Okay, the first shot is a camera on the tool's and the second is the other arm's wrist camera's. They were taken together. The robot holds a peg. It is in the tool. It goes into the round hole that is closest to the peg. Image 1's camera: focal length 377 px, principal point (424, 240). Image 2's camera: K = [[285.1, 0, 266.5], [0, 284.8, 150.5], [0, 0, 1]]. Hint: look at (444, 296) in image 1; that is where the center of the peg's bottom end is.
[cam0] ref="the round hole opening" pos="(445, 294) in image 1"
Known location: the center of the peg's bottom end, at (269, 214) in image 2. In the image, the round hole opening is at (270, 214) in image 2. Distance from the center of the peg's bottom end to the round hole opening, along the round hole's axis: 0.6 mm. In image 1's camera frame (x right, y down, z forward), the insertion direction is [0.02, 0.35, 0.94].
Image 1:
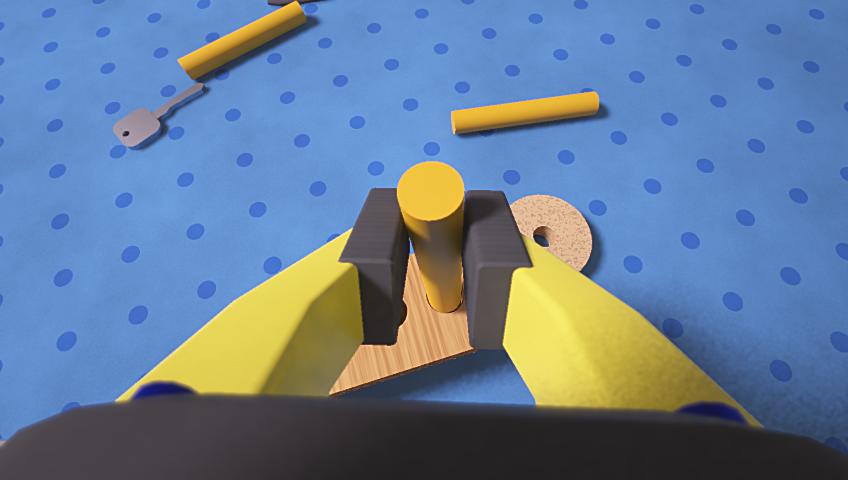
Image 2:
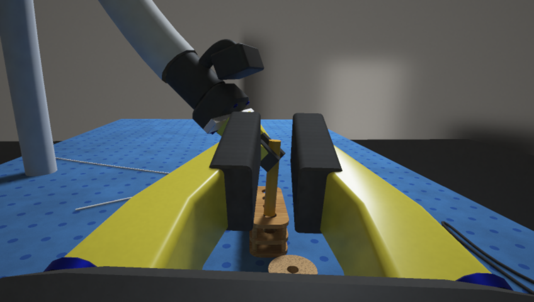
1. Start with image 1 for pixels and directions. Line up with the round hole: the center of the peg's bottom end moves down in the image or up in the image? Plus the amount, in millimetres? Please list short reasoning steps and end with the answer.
Bottom at (444, 296), round hole at (445, 294)
Gap along the axis ≈ 0.6 mm
Pushed straight in, it lands at (444, 296)
Its miss has a component of 2.6 px down in the image
Scale that way ≈ 2.61 px/mm
Offset = 2.6 / 2.61 = 1.0 mm
Answer: up, 1.0 mm
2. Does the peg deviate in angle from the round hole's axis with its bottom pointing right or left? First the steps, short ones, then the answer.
Bottom at (444, 296)
50 mm back along its center line: (438, 248)
If it were straight, that would be at (450, 254)
The difference has a component of 12.5 px left
At about 3.96 px/mm, that's 12.5 / 3.96 = 3.2 mm
Its tail end leans asin(3.2 / 50) = 4° that way, so its bottom points right
Answer: right
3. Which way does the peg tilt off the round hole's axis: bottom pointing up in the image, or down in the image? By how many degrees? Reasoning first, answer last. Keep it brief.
Bottom at (444, 296)
50 mm back along its center line: (438, 248)
If it were straight, that would be at (450, 254)
The difference has a component of 6.3 px up in the image
At about 3.74 px/mm, that's 6.3 / 3.74 = 1.7 mm
Its tail end leans asin(1.7 / 50) = 2° that way, so its bottom points down in the image
Answer: down, 2°
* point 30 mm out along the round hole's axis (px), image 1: (448, 272)
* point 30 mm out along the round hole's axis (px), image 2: (270, 188)
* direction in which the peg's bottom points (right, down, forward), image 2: [-0.07, 0.98, 0.19]
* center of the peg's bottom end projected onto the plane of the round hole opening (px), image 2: (269, 214)
